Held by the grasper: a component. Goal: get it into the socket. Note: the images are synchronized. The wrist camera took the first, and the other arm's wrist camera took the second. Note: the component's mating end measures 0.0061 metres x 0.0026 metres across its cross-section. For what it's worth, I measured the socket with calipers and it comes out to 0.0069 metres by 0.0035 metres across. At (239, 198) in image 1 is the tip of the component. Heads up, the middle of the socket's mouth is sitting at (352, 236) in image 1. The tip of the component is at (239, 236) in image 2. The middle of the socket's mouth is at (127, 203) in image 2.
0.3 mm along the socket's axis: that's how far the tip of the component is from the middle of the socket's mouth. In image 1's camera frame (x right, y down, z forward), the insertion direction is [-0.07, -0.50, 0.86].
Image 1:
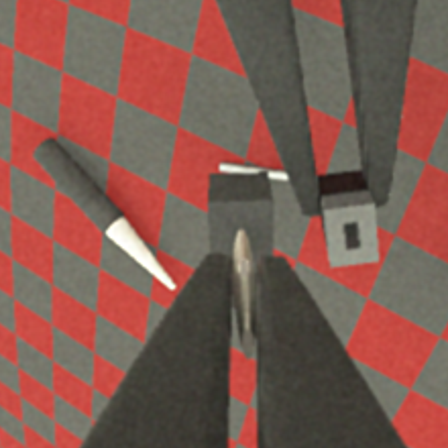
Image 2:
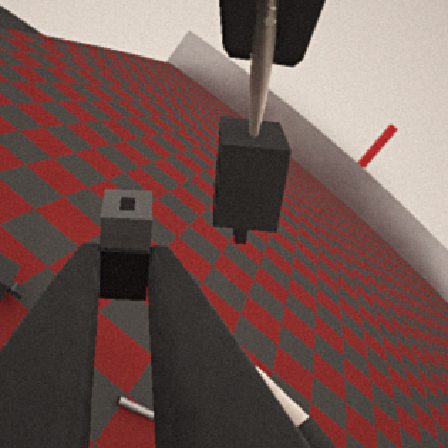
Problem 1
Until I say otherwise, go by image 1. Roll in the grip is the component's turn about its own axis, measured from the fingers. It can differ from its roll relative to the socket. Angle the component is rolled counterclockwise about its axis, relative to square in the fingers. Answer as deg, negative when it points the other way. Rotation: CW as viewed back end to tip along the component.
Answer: 3.6
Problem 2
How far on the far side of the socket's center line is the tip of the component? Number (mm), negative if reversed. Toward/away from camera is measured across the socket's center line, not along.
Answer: -13.8
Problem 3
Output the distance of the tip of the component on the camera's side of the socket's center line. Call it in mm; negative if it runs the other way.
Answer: 13.8
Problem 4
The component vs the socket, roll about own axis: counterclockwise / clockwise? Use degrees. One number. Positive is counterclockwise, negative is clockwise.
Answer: -7.1
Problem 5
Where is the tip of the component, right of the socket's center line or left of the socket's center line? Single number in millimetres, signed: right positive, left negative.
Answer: -24.5
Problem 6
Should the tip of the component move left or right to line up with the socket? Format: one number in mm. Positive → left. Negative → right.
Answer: -24.5
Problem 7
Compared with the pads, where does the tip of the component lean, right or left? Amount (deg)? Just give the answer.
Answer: Left, 2.0°
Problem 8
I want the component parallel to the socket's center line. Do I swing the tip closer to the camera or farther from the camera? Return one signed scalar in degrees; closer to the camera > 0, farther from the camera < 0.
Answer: 1.2
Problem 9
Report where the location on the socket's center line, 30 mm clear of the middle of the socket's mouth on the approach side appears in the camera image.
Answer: (372, 302)
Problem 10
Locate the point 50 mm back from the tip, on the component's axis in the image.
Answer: (245, 310)
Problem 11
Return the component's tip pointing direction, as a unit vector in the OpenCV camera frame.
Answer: [-0.11, -0.47, 0.87]
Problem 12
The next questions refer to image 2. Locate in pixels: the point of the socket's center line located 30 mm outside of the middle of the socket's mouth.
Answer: (134, 78)
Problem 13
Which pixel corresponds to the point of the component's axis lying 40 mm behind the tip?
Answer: (262, 51)
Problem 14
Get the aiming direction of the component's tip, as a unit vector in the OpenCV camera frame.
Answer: [-0.04, 0.82, 0.58]
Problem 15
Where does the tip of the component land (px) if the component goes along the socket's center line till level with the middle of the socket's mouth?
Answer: (239, 237)
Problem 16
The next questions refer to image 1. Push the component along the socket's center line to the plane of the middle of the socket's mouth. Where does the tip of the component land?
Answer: (239, 197)
